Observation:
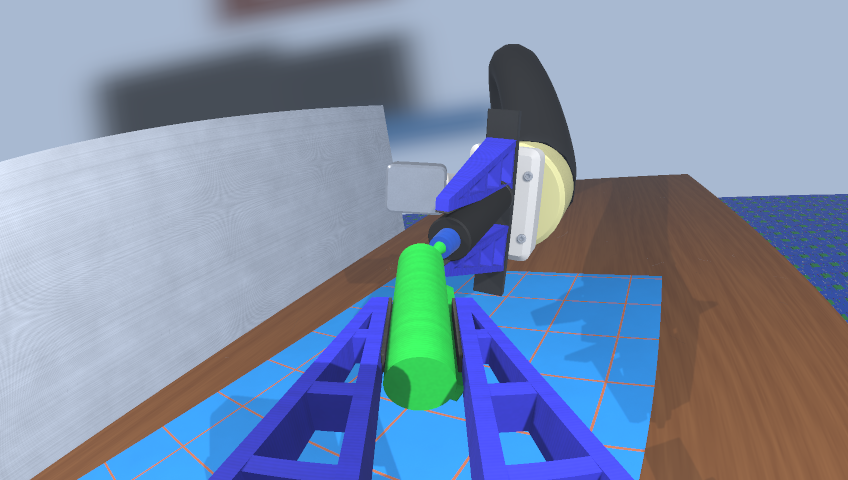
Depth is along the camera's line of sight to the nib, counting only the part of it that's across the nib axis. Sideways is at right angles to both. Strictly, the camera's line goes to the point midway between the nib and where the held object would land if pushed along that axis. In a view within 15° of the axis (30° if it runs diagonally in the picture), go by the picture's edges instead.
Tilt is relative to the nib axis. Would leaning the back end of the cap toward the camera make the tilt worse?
Yes
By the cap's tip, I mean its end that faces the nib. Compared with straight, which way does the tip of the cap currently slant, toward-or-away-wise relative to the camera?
Away from the camera
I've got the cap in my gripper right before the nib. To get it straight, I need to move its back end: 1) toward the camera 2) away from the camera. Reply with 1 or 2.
2
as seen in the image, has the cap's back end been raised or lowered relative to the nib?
it's been lowered.
